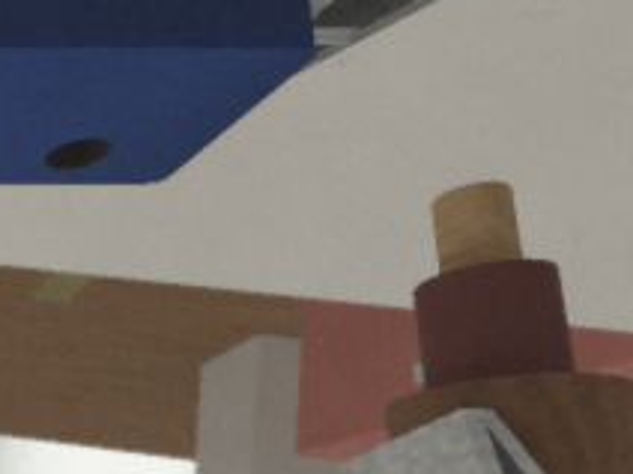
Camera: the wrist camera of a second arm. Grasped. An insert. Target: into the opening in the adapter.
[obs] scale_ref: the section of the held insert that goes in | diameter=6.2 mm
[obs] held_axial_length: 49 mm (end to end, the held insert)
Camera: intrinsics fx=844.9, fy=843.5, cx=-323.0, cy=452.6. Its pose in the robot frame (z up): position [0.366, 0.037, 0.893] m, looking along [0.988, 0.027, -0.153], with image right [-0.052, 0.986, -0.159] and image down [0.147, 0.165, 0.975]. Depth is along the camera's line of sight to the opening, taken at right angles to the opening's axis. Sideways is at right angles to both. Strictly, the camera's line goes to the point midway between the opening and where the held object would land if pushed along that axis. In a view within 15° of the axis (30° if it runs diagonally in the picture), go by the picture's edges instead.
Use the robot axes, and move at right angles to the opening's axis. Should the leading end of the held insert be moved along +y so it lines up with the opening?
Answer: no
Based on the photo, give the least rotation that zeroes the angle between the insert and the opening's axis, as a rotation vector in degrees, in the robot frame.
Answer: [-4, 3, -1]
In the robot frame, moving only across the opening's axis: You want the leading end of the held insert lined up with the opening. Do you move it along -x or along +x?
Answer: +x
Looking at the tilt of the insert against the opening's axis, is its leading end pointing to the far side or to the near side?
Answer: far side
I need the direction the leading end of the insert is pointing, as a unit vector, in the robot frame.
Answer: [0.06, -0.09, -0.99]
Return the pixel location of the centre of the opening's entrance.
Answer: (78, 155)
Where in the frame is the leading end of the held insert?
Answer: (470, 195)
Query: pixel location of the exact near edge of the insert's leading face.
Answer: (474, 182)
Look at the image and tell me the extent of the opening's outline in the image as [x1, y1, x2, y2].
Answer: [45, 139, 112, 169]
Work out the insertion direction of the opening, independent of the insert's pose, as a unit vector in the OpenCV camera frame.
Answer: [0.00, -0.99, 0.15]
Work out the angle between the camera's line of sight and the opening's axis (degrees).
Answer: 65°
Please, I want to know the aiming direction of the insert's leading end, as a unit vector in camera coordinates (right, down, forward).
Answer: [0.06, -0.98, 0.21]
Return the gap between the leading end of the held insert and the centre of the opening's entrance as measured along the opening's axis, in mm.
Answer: 7.8 mm
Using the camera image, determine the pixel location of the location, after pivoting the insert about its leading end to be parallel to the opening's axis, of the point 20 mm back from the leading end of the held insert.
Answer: (498, 383)
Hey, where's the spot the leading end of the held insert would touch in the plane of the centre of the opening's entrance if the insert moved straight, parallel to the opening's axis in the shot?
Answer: (459, 126)
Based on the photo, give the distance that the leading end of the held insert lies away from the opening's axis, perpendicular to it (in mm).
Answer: 37.8 mm
